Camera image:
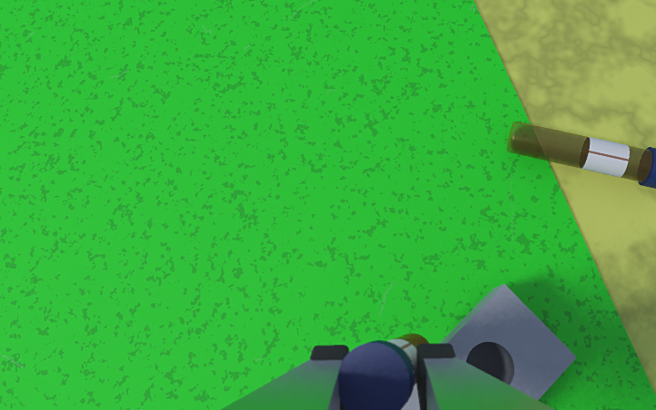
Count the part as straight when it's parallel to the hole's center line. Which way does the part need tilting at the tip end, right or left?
Left

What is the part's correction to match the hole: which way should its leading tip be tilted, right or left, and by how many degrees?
Left, 7 degrees

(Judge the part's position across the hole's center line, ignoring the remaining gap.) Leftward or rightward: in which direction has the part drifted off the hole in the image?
Leftward

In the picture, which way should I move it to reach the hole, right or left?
right

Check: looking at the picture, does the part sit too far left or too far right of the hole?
Too far left

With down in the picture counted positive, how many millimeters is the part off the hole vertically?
-3.7 mm
